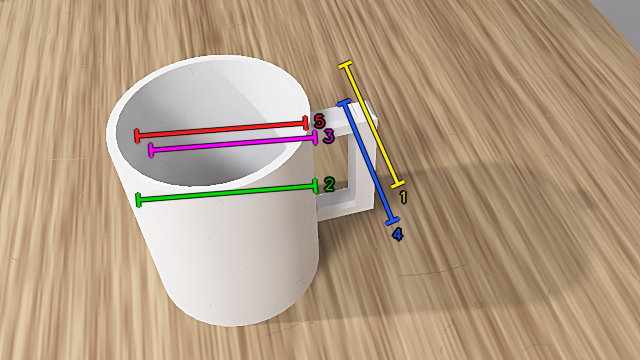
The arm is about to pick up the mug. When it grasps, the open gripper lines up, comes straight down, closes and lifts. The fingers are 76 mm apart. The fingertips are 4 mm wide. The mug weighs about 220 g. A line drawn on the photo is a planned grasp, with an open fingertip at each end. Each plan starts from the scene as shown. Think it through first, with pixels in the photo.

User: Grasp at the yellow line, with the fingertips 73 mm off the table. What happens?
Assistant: Open fingertips: (345, 64) and (397, 184)
Way in: clear.
The fingers overlap it by 7 mm from their tips.
Width at the pads: 11 mm
Once gripped, the pads press on it head-on.
Weight: about 220 g
Center of mass: (242, 201), 59 mm horizontally from the middle of where it's gripped
The pads can hold that.
Answer: It's held firmly, and lifts cleanly.

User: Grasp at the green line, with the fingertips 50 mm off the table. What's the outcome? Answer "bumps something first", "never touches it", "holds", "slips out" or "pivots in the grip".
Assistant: Open fingertips: (138, 200) and (315, 185)
Way in: a finger hits the mug at (109, 126).
Answer: bumps something first

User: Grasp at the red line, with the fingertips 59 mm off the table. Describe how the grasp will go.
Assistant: Open fingertips: (137, 136) and (305, 123)
Way in: clear.
The fingers overlap it by 33 mm from their tips.
They meet a corner or a slope.
That's too steep for friction to hold.
Answer: It slips out as the fingers close.
